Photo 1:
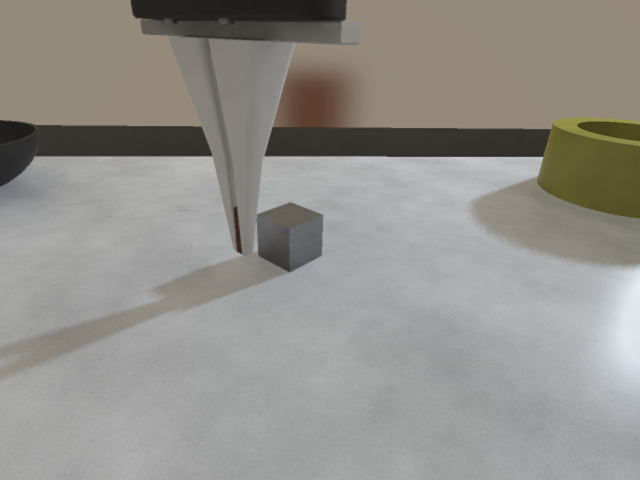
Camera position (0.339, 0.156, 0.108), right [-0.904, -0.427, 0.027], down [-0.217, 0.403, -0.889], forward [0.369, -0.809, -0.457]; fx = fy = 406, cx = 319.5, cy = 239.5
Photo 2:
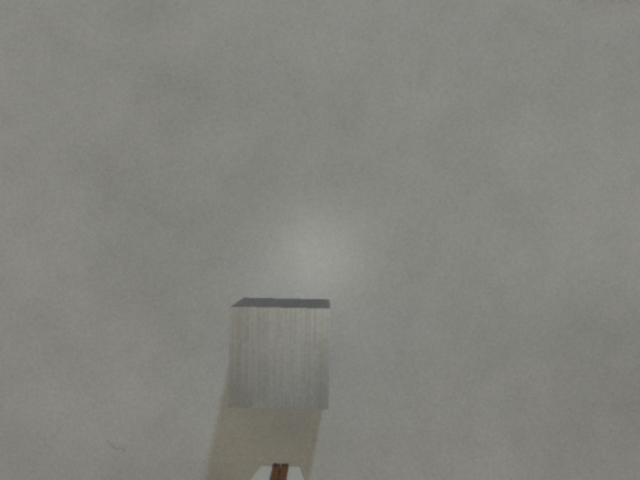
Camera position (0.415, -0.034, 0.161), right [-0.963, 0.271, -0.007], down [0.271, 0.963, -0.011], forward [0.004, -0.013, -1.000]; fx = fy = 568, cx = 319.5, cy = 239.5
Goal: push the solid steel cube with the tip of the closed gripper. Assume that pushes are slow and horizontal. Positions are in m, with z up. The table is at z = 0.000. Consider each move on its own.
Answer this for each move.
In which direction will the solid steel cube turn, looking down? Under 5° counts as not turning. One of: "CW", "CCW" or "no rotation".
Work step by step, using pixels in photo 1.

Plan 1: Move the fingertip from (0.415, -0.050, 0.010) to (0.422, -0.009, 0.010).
Center of mass: (290, 235)
Path: (348, 219) to (306, 244)
Looking along the push, its line passes 0.010 m left of the center of mass.
Pushing on the left turns it clockwise.
Answer: CW

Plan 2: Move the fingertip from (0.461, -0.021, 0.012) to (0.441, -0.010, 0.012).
Center of mass: (290, 235)
Path: (255, 218) to (274, 233)
Looking along the push, its line passes 0.006 m right of the center of mass.
Pushing on the right turns it counterclockwise.
Answer: CCW

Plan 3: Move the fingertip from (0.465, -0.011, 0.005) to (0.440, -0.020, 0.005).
Center of mass: (290, 235)
Path: (240, 233) to (286, 237)
Looking along the push, its line passes 0.011 m left of the center of mass.
Pushing on the left turns it clockwise.
Answer: CW
